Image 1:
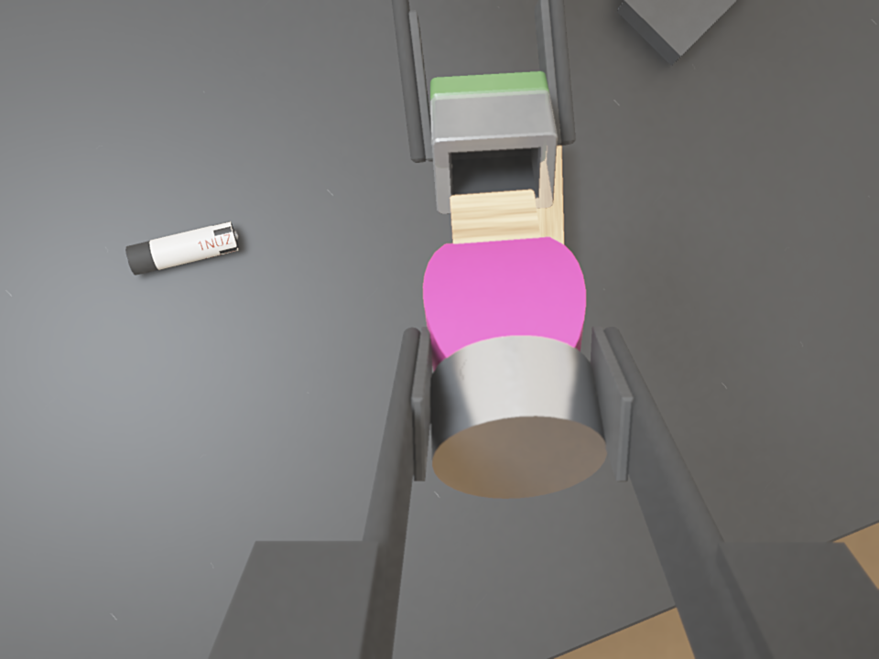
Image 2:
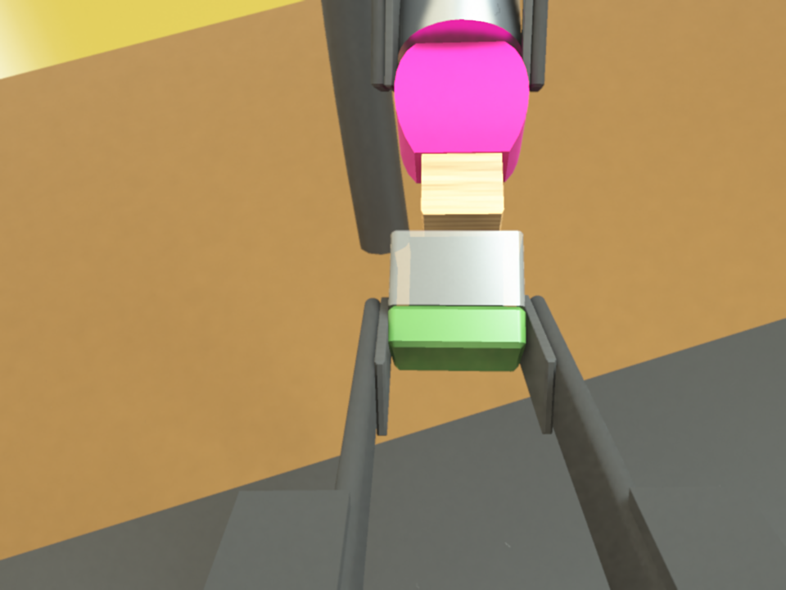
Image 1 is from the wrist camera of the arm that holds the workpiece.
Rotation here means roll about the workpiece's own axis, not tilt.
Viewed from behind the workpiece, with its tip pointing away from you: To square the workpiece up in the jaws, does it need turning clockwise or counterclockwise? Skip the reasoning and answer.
clockwise
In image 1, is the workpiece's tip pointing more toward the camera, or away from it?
away
